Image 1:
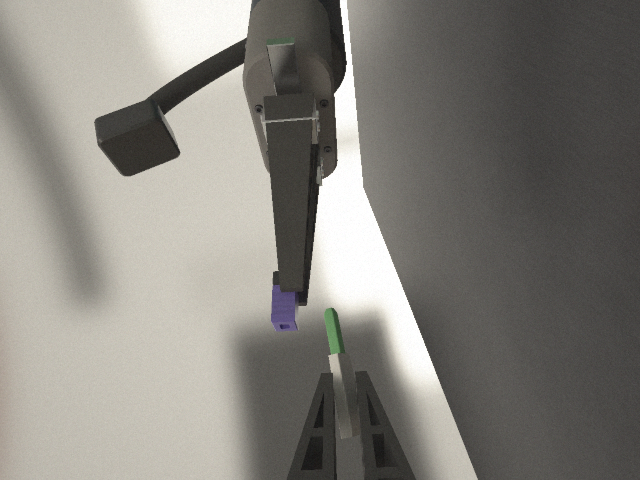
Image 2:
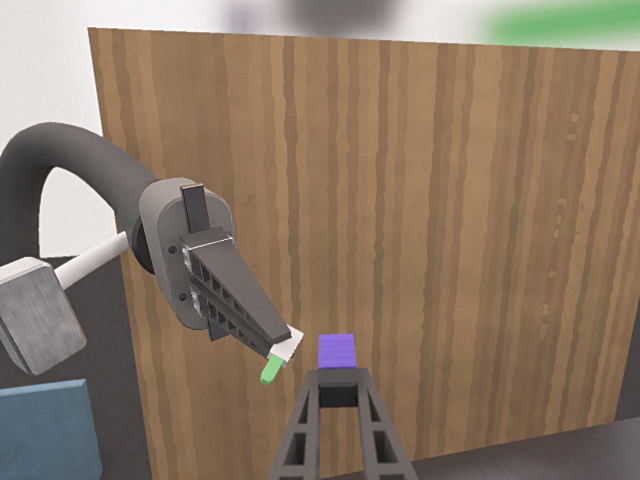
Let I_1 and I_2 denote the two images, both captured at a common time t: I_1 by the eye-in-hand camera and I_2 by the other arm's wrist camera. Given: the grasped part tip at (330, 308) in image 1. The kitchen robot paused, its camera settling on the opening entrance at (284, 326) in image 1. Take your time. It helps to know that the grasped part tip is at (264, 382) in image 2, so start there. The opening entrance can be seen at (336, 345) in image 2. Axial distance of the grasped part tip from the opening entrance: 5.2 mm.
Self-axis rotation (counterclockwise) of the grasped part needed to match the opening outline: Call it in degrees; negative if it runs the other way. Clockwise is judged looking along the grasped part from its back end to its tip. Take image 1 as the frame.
-28
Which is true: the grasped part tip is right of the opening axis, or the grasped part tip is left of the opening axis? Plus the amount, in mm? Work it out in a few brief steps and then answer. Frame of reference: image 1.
Tip at (330, 308), opening at (284, 326)
Gap along the axis ≈ 5.2 mm
Pushed straight in, it lands at (329, 295)
Its miss has a component of 44.5 px right
Scale that way ≈ 2.59 px/mm
Offset = 44.5 / 2.59 = 17.2 mm
So: right, 17.2 mm
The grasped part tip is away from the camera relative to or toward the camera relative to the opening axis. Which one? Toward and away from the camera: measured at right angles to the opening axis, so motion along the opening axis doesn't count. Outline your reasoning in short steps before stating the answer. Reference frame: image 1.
Image 1: tip at (330, 308), opening at (284, 326)
Image 2: tip at (264, 382), opening at (336, 345)
Let g be the gap along the axis, d the offset away from image 1's camera, and s the offset to the right in image 1
s ≈ 17.2 mm
In image 1 it looks -6.1 mm out along the axis: 0.94 g + 0.35 d - 0.02 s = -6.1
In image 2 it looks -28.3 mm across the axis (right is positive): 0.99 d + 0.11 s = -28.3
Solving: g = 5.2 mm, d = -30.5 mm
So: toward
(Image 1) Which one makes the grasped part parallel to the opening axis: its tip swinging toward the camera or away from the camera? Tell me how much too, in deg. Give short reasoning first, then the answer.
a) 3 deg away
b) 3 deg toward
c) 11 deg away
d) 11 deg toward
If it were straight, the grasped part would be seen about 67° from end-on
It's seen about 78° from end-on
Its back end leans 78 - 67 = 11° away from the camera, so its tip points toward the camera
So: c
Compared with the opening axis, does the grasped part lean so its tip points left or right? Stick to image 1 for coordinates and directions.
left
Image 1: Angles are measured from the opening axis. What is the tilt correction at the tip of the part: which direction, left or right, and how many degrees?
Right, 9°
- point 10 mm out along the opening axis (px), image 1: (284, 350)
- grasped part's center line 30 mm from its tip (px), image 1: (347, 400)
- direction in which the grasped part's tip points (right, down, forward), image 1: [-0.18, -0.91, 0.38]
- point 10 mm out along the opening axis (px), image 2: (335, 328)
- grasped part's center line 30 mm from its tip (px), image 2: (286, 342)
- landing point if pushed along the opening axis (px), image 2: (262, 392)
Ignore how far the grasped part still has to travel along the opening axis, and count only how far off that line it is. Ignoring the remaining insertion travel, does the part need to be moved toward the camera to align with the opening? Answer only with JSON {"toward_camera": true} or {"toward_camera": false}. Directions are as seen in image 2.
{"toward_camera": true}
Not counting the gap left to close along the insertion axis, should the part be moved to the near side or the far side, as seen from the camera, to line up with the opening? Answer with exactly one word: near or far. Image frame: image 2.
near
